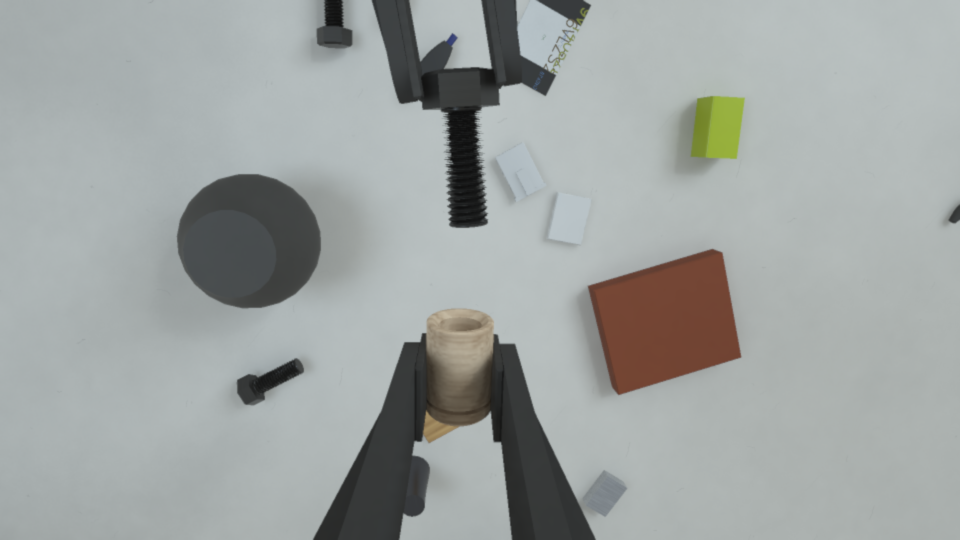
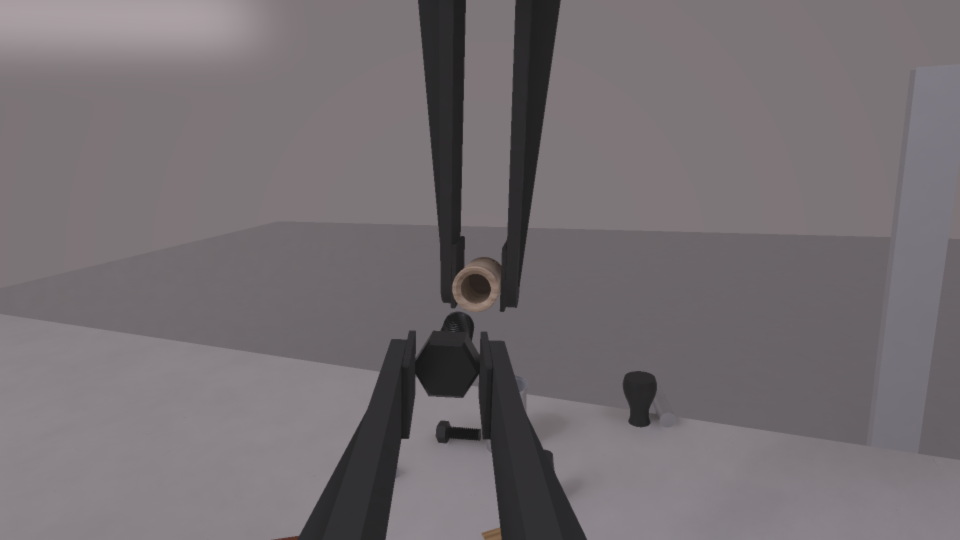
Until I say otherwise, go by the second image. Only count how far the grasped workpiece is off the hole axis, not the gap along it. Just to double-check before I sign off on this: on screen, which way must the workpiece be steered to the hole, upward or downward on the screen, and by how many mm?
Upward, 7.3 mm

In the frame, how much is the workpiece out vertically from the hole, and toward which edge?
7.3 mm, toward the bottom edge

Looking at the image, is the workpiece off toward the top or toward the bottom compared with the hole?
It's off toward the bottom of the image.

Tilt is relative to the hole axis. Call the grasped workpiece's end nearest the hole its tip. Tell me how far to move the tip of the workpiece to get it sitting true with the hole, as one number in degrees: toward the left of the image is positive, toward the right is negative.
-5°

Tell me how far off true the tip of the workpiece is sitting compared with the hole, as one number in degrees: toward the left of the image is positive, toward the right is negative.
5°

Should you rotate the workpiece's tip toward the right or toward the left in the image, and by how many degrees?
Toward the right, 5°

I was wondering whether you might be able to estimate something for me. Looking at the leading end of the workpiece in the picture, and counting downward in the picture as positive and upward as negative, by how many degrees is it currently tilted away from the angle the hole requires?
-4°

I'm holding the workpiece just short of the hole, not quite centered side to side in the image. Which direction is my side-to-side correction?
Rightward.
